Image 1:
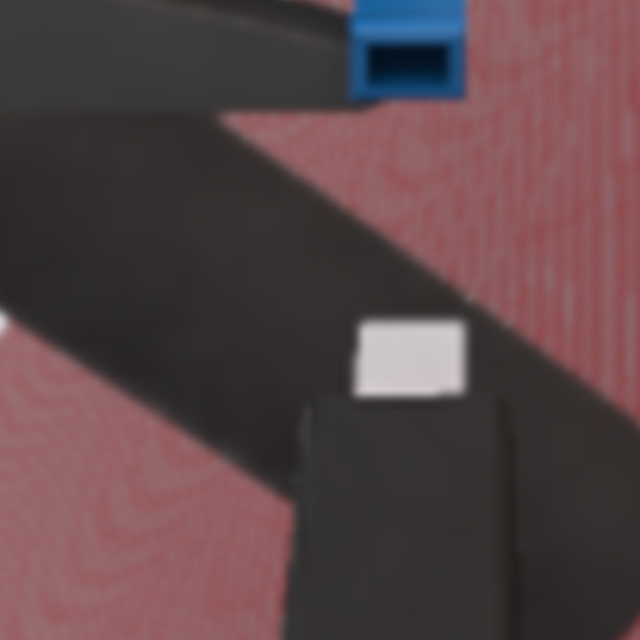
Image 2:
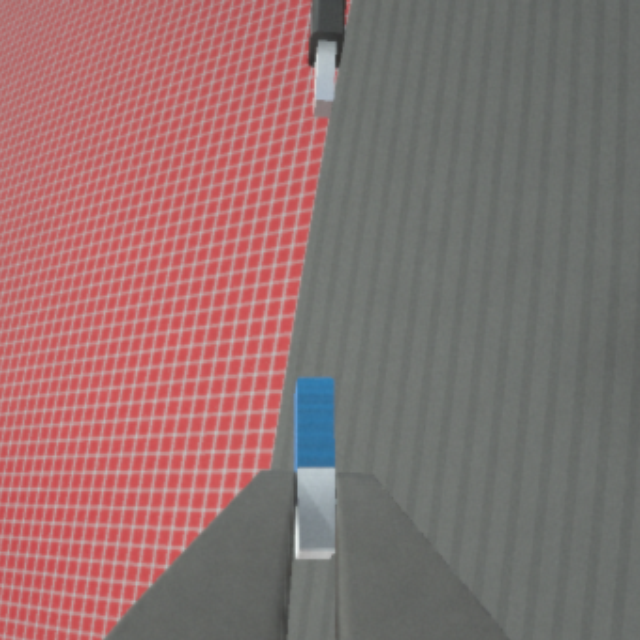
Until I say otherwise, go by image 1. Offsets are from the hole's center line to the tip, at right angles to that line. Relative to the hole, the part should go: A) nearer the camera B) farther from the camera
A
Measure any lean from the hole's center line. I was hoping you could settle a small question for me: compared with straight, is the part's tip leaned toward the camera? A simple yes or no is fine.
Yes
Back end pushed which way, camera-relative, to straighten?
Toward the camera.
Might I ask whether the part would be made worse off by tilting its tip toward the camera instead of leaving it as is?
Yes
